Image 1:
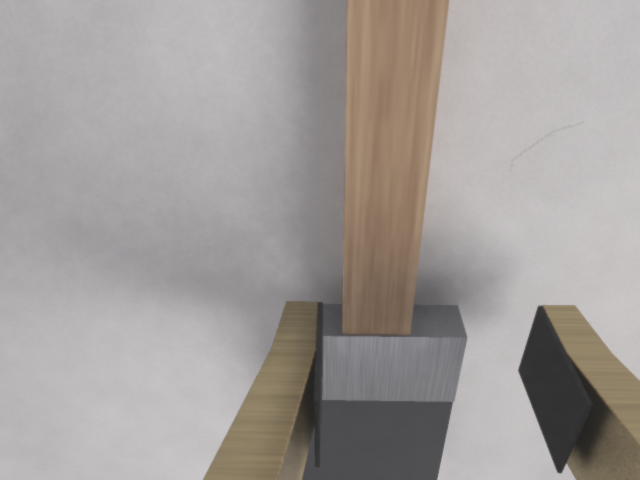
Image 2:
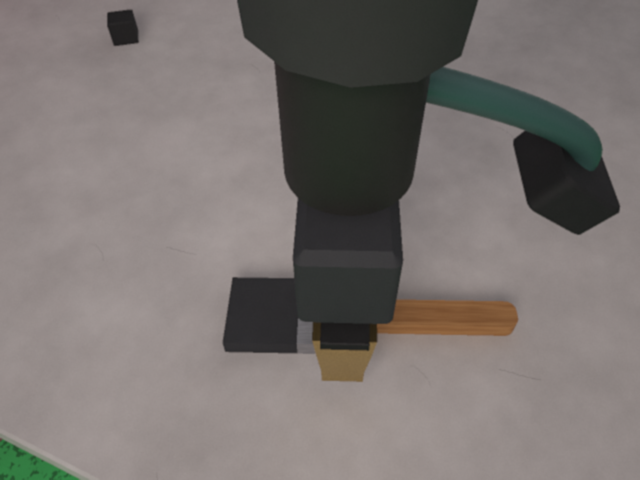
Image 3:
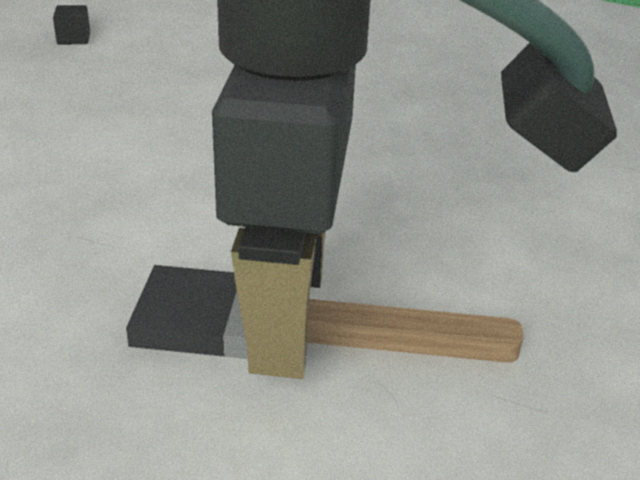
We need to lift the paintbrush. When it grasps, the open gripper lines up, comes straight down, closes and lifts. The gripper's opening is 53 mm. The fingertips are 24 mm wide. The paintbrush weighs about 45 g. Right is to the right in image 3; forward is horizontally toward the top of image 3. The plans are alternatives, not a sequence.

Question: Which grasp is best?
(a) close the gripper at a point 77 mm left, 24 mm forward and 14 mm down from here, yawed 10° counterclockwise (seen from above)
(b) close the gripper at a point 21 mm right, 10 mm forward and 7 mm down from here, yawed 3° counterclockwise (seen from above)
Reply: (b)

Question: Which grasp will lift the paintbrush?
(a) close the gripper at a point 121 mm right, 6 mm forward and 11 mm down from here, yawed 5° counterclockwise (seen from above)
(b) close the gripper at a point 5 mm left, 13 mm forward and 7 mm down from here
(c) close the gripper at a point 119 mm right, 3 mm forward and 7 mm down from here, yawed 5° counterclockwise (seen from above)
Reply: (b)

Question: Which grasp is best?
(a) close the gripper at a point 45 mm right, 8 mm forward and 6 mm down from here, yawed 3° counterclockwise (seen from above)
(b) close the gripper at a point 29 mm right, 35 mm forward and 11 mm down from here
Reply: (a)

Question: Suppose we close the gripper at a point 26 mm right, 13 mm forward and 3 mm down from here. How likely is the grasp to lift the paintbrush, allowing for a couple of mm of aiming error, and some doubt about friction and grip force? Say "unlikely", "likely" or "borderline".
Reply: borderline

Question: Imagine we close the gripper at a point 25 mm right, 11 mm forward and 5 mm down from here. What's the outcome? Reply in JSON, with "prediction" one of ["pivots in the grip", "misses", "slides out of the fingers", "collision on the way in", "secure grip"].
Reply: {"prediction": "secure grip"}

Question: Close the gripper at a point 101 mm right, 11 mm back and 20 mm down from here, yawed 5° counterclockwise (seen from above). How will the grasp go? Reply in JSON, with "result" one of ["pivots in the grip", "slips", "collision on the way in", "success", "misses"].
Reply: {"result": "collision on the way in"}
